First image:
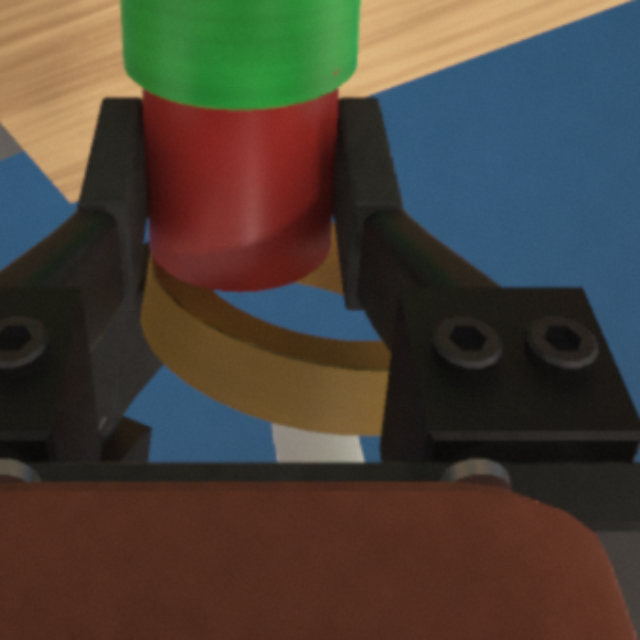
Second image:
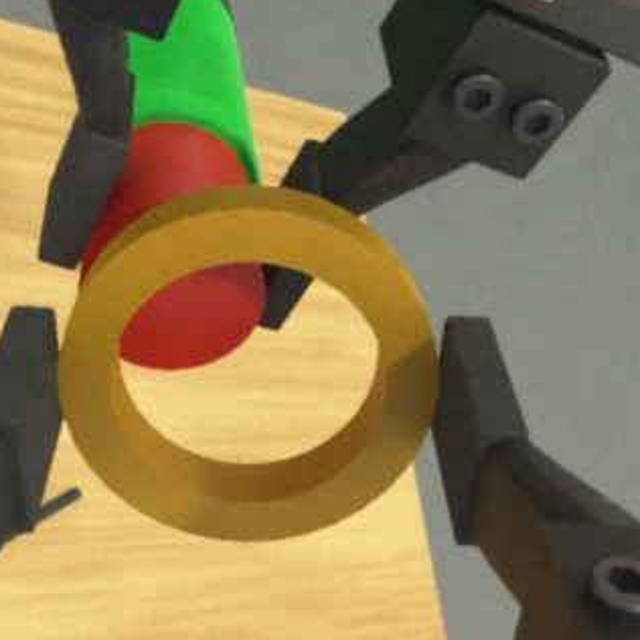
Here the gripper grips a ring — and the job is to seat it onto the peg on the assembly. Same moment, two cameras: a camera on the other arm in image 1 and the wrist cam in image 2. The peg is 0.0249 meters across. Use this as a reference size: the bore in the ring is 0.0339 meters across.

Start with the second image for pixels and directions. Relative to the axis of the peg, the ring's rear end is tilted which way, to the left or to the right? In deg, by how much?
4 deg left
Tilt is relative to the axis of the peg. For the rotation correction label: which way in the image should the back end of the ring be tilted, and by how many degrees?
Right, 4°
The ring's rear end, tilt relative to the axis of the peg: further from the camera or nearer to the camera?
nearer
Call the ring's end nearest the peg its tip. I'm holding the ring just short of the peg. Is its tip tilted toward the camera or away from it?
Away from the camera.
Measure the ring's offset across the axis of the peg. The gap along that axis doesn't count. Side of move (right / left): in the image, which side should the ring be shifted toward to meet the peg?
Left
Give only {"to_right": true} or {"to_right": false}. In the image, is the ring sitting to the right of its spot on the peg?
{"to_right": true}
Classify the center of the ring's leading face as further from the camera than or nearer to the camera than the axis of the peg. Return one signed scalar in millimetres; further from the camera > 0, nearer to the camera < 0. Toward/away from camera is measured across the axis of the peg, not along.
5.0
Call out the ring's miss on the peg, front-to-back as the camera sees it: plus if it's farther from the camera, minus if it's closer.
+5.0 mm
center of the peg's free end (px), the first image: [240, 237]
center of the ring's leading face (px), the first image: [315, 277]
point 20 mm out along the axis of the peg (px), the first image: [240, 353]
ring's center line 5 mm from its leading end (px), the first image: [308, 309]
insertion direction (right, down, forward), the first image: [0.00, -0.90, -0.43]
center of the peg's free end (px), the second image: [172, 300]
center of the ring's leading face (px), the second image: [247, 355]
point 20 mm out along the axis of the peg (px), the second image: [176, 403]
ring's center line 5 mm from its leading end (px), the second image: [247, 373]
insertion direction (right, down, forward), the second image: [-0.07, -0.64, 0.76]
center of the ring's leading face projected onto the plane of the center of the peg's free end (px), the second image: [243, 322]
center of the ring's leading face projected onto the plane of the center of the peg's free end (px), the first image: [317, 236]
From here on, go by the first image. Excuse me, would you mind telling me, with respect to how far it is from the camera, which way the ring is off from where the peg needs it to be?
Too far from the camera
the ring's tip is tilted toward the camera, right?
no
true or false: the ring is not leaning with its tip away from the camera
false
